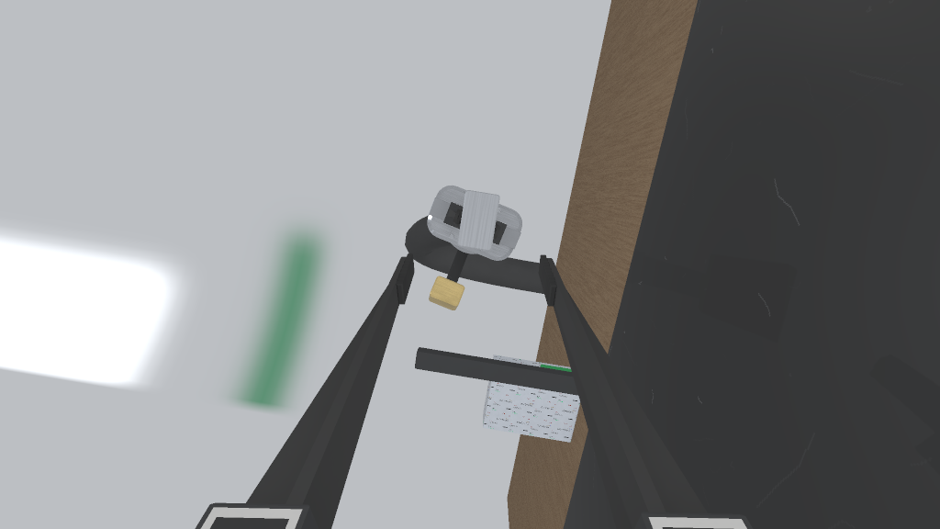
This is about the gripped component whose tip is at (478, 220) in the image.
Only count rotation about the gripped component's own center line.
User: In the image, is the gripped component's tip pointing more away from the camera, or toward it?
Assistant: Toward
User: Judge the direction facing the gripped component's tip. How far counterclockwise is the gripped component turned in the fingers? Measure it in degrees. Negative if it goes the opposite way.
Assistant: 13
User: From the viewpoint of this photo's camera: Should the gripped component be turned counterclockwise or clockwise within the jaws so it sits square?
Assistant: Clockwise
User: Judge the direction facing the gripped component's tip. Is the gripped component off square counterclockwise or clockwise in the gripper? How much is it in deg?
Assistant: 13° counterclockwise
